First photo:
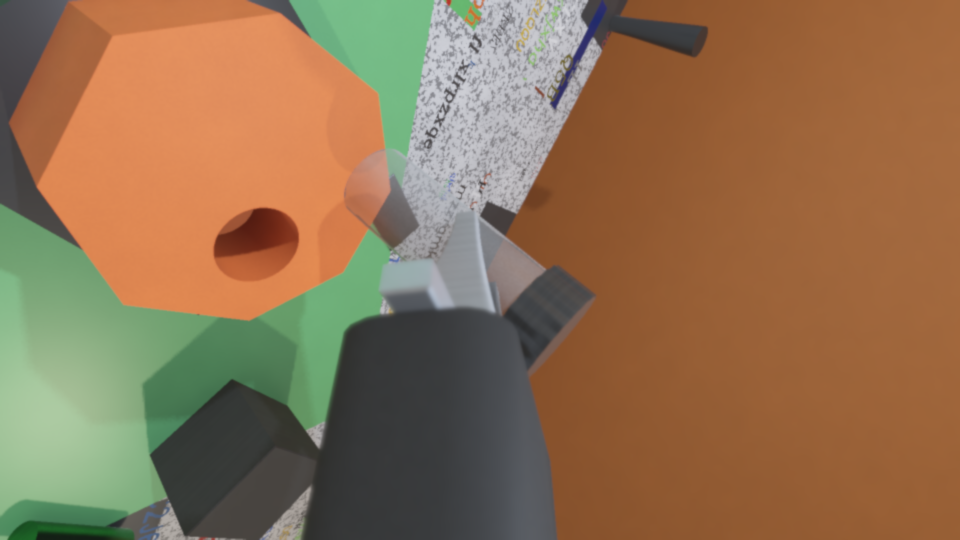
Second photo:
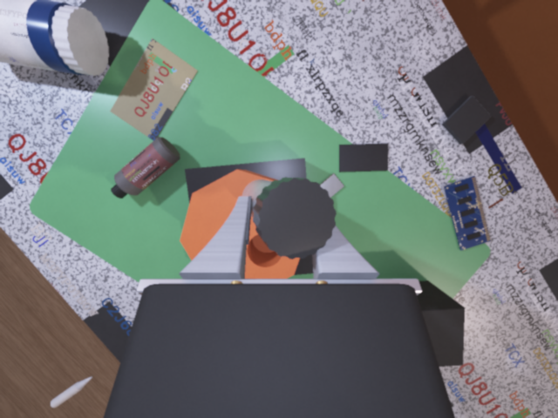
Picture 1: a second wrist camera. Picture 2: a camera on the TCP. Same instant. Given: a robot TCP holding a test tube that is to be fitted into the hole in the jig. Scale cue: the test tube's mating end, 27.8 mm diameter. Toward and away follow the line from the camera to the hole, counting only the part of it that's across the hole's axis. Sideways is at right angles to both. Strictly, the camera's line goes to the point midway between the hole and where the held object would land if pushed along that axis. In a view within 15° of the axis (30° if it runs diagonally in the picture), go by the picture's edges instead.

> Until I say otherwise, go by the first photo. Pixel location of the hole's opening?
[259, 245]
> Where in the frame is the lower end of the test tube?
[374, 181]
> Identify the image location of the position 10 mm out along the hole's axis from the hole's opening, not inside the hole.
[272, 259]
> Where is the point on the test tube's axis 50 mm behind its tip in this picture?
[474, 267]
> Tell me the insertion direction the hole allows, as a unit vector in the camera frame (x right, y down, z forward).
[-0.70, -0.48, 0.52]
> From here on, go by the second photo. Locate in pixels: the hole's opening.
[265, 250]
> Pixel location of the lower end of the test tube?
[260, 198]
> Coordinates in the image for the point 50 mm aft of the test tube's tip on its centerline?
[277, 207]
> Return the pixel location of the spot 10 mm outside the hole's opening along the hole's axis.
[264, 254]
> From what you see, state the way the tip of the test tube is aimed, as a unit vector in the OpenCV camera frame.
[-0.26, -0.14, 0.96]
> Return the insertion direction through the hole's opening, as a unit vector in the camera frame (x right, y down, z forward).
[0.00, -0.14, 0.99]
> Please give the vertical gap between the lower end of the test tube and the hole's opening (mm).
13 mm
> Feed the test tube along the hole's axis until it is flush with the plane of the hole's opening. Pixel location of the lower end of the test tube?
[261, 196]
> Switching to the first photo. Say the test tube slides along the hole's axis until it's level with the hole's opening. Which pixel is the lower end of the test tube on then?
[354, 168]
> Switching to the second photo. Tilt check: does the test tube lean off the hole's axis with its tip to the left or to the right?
Left
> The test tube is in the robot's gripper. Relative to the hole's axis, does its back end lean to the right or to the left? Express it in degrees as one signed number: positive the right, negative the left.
14.9
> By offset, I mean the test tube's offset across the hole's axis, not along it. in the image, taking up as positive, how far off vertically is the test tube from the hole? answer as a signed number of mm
+44 mm
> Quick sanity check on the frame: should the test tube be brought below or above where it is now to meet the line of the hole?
Below
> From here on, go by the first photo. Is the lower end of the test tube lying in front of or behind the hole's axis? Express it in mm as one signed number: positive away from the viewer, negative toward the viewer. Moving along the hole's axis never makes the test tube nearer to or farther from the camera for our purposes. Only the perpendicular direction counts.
8
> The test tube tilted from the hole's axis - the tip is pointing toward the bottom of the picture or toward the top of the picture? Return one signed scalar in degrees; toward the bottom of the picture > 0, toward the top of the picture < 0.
-3.5
